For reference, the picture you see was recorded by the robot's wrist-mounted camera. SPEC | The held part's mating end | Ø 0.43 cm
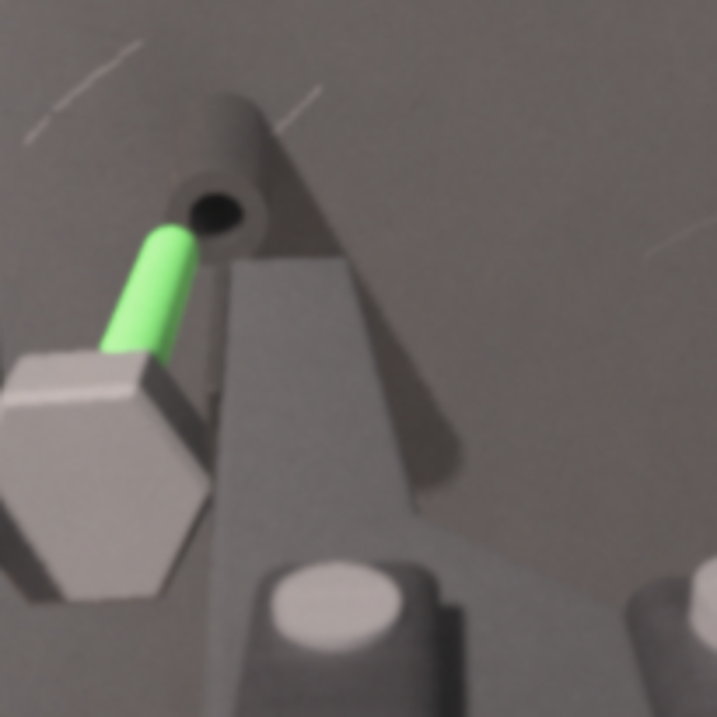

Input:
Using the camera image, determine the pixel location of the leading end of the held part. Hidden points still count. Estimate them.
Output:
(171, 253)
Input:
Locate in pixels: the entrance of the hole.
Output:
(216, 219)
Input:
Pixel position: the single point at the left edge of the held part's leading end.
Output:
(145, 250)
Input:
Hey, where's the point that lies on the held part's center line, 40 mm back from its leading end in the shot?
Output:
(106, 434)
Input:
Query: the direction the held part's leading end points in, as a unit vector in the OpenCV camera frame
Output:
[0.02, -0.32, 0.95]
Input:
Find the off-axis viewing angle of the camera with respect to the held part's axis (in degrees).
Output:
15.9°
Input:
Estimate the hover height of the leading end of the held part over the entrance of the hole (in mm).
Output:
19.8 mm
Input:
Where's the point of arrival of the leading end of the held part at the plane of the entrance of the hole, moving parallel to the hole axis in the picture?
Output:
(184, 168)
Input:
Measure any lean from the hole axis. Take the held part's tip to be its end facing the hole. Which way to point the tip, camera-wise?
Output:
Toward the camera.
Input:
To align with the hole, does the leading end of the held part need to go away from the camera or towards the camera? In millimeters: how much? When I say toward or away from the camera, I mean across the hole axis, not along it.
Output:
Away, 4.6 mm
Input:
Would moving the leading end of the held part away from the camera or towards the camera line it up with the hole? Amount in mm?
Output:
Away, 4.6 mm
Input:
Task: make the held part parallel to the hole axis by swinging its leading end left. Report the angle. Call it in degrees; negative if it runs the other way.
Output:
2.8
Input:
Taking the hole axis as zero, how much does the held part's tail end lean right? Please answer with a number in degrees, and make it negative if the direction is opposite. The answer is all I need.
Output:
-2.8
